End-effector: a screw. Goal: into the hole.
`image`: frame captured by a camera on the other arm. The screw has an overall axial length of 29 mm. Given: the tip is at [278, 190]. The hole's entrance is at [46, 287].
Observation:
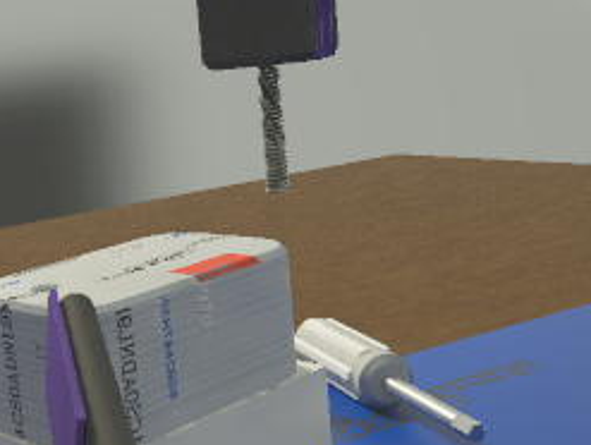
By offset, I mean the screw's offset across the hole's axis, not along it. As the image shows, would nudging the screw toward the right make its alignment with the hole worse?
Yes
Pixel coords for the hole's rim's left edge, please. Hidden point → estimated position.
[34, 288]
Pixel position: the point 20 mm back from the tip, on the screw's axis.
[268, 71]
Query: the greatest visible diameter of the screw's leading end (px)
24 px
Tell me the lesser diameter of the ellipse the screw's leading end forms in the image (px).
4 px
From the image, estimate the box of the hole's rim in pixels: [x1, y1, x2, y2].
[34, 284, 58, 290]
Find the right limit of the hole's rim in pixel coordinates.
[58, 286]
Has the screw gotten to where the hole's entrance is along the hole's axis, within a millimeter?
No
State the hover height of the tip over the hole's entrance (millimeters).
13 mm
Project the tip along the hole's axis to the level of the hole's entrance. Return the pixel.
[284, 268]
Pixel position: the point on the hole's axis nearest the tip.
[38, 212]
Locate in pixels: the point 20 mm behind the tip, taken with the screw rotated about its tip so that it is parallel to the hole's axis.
[268, 71]
